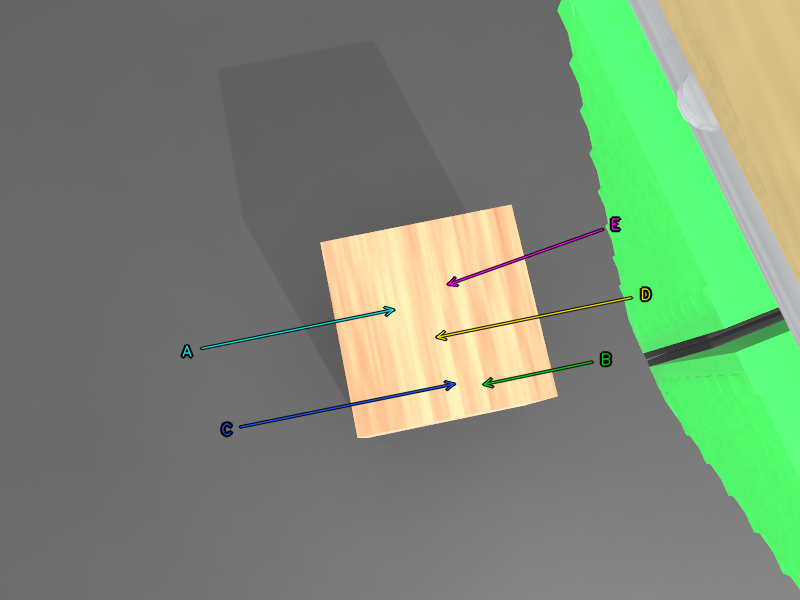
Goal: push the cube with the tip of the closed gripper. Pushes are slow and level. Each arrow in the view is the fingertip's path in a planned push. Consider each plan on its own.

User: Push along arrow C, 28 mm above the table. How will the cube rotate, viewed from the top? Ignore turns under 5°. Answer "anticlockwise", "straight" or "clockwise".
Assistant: anticlockwise

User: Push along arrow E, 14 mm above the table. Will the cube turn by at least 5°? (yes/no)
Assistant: yes
